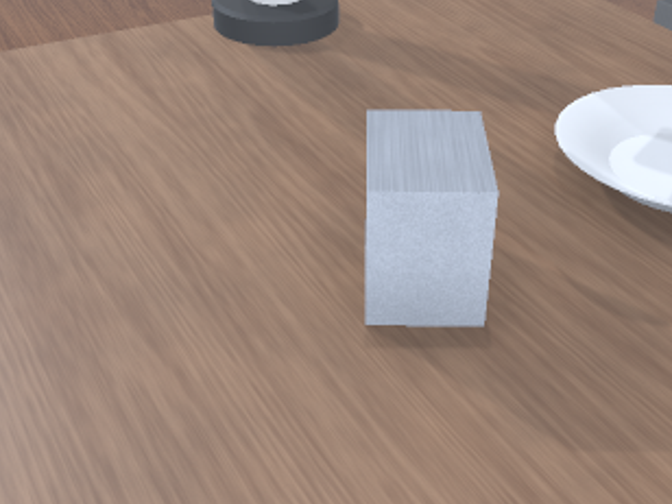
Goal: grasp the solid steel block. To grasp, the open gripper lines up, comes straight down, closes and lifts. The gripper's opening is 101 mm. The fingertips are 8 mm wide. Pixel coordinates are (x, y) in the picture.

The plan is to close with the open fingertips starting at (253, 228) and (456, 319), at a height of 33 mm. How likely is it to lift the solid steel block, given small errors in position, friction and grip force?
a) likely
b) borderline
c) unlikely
c
